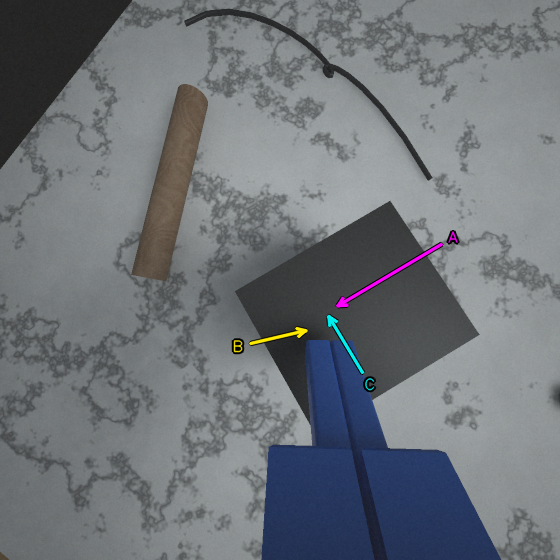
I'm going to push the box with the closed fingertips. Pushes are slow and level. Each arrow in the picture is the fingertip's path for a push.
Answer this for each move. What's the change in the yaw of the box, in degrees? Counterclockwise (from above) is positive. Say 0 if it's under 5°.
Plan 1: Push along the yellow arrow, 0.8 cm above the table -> 13
